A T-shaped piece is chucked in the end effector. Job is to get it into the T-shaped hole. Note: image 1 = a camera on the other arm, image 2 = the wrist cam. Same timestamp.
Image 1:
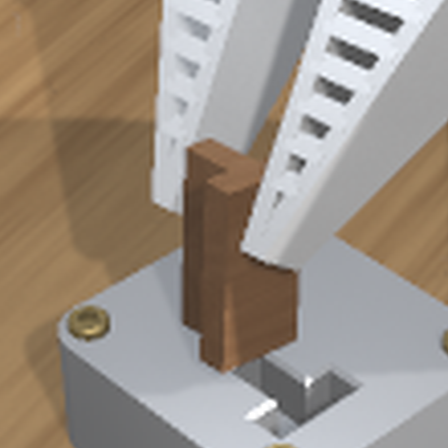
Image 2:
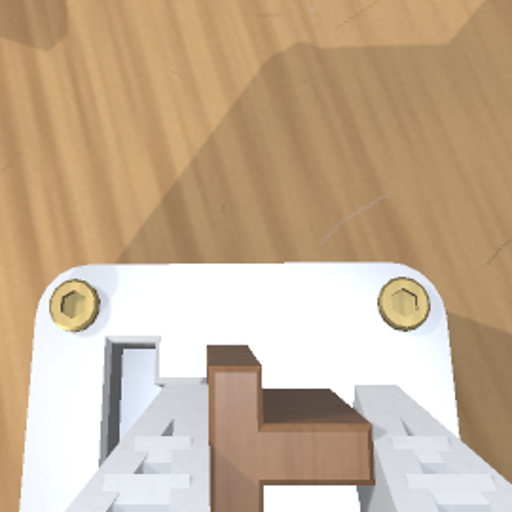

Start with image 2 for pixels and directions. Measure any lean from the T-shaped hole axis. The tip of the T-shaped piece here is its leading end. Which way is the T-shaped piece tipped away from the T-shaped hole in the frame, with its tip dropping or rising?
rising

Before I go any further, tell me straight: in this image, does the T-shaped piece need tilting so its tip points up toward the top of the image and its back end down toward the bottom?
No

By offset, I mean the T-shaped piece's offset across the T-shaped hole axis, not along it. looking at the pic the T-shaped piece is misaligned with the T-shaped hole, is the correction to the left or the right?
to the left

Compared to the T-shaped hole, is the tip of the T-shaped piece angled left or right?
Left.

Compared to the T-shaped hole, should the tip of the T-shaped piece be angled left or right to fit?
Right.

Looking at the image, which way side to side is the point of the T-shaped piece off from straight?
Left
